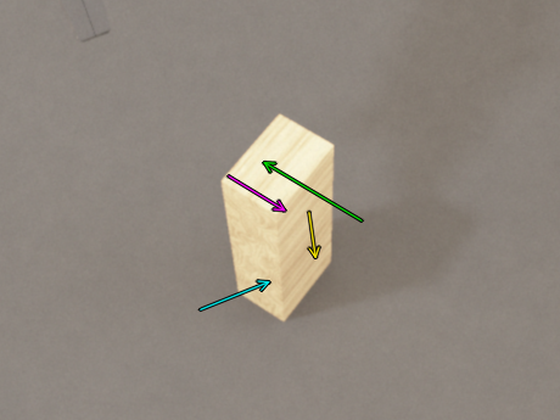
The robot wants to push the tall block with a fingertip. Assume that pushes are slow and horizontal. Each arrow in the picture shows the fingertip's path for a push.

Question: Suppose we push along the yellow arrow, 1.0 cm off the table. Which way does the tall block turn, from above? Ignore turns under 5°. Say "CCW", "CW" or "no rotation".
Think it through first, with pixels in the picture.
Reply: The push goes from (309, 212) to (315, 257).
In the picture, it goes mostly down.
The center of mass is at (281, 225). Projected to the push's height, it's at (284, 268).
The push's line passes right of the center of mass.
Pushing down, right of the center of mass, turns it clockwise.
Answer: CW
